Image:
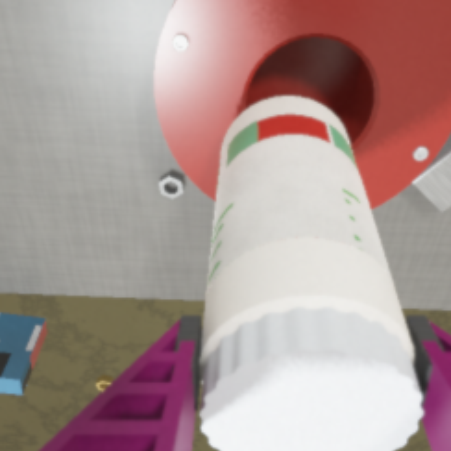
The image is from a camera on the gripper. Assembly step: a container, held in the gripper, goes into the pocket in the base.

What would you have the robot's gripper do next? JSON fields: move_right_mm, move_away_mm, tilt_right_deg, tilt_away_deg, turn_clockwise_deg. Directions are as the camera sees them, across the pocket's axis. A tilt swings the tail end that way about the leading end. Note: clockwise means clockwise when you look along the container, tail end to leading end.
{"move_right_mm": 13.7, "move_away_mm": -10.7, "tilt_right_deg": 0, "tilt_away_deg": 1, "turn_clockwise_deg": 0}
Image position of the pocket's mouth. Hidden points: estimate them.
(310, 107)
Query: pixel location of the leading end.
(284, 157)
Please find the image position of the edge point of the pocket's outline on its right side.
(375, 93)
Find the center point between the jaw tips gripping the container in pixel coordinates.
(302, 336)
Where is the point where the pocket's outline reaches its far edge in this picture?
(318, 163)
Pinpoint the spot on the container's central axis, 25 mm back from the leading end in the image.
(287, 189)
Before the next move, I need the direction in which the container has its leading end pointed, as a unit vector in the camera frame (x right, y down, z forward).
[0.01, -0.66, 0.75]
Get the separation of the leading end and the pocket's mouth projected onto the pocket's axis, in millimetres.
19.2
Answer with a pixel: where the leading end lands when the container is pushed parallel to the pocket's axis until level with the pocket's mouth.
(282, 136)
